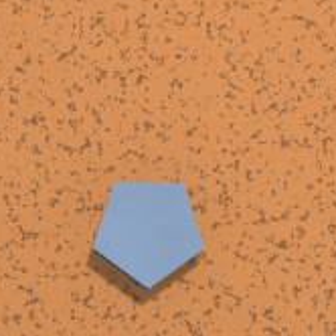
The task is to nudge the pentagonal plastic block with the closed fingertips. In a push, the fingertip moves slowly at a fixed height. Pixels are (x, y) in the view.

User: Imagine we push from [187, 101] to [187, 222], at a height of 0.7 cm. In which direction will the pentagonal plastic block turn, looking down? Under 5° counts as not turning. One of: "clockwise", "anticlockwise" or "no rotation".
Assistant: clockwise
